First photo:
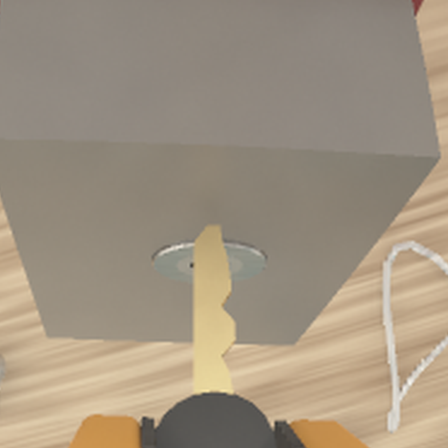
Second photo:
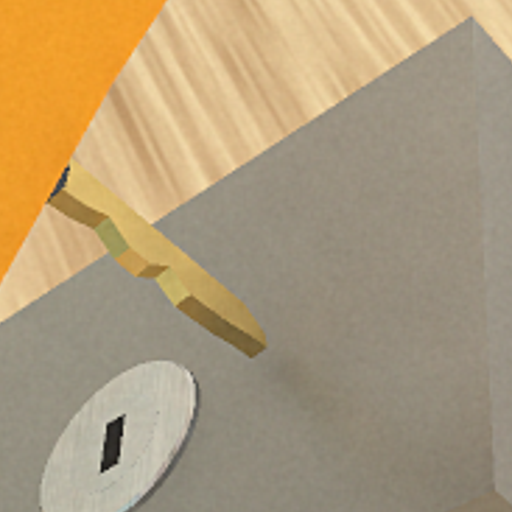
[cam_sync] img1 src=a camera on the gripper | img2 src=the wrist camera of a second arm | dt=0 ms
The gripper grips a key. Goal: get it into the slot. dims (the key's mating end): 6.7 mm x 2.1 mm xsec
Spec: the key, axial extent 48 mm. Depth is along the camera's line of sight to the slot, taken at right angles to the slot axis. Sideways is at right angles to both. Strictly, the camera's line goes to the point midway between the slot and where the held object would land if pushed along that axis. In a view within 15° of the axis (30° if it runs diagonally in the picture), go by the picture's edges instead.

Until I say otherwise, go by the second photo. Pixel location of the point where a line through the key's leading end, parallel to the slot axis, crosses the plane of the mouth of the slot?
(262, 350)
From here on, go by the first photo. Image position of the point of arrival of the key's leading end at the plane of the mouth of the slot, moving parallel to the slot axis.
(213, 223)
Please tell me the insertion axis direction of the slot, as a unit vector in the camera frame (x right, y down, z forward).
[0.05, -0.93, 0.36]
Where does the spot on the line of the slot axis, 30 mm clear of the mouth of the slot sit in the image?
(208, 419)
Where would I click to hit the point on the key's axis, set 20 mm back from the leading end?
(214, 342)
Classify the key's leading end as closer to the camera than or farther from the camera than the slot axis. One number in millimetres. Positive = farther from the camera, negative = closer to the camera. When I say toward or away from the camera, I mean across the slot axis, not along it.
-20.4
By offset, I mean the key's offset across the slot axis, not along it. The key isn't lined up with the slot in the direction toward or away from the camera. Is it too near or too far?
Too near
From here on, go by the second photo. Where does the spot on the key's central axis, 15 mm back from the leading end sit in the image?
(155, 261)
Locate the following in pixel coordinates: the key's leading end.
(258, 346)
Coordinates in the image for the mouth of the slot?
(112, 443)
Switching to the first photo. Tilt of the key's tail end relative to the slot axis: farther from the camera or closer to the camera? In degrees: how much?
2 degrees farther
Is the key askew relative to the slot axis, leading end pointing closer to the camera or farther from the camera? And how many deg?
2 degrees closer
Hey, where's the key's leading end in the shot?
(213, 227)
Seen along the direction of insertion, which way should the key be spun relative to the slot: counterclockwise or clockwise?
It should be spun clockwise.
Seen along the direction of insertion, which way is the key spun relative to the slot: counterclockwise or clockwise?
It's spun counterclockwise.
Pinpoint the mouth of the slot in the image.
(209, 265)
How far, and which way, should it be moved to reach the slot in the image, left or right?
0.8 mm left
